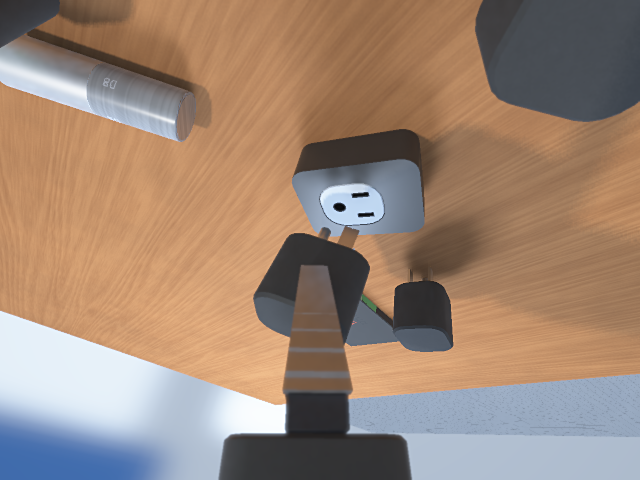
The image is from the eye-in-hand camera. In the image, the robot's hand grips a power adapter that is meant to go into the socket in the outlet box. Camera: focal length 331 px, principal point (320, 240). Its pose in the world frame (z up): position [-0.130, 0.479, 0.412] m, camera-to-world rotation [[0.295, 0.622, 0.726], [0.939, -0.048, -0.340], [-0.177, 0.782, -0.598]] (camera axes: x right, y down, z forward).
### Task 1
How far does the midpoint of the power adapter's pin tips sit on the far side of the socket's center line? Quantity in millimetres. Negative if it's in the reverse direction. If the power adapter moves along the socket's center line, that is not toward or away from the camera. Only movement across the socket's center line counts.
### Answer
+2.8

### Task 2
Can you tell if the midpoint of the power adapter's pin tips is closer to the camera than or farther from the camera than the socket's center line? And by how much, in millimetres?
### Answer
farther, 2.8 mm

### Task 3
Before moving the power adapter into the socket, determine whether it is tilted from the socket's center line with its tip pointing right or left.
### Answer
right

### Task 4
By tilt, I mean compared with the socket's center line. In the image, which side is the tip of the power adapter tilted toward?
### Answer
Right

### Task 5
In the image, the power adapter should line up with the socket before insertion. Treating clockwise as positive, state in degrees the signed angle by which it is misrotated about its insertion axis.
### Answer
+20°

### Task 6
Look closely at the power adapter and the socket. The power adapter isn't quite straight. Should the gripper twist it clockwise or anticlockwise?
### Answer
anticlockwise

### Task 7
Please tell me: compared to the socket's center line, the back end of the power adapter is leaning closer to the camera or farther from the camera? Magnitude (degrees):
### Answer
closer, 1°

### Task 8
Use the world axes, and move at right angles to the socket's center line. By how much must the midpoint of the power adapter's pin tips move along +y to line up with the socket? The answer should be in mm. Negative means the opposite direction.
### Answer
+4.2

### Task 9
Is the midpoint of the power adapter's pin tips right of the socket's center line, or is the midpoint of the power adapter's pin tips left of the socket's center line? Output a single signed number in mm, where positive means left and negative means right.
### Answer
+3.5

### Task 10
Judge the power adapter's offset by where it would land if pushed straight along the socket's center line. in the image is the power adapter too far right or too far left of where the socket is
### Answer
too far left

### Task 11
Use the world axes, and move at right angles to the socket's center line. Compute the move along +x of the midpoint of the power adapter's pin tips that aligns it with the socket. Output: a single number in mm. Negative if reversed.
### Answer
-1.4

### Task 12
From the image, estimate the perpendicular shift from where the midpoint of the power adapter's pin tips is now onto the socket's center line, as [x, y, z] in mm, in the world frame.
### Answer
[-1.4, 4.2, 0.0]

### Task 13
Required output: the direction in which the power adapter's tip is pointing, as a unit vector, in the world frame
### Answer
[0.09, 0.17, -0.98]

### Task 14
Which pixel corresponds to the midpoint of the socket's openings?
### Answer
(352, 206)

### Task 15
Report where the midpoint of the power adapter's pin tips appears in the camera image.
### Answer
(339, 234)

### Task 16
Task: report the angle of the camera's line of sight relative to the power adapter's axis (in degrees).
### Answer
51°

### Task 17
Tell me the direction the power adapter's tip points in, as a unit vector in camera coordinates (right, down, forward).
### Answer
[0.36, -0.72, 0.59]

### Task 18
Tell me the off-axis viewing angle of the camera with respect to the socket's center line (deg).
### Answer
47°

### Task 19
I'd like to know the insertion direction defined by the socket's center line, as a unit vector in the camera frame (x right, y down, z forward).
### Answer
[0.18, -0.78, 0.60]

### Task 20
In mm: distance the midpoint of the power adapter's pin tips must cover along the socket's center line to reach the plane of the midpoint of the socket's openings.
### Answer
15.1 mm

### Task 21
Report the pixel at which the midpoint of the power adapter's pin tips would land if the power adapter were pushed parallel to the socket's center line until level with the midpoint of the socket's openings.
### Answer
(343, 209)

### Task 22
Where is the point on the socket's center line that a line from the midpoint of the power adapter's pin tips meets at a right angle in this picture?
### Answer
(347, 231)
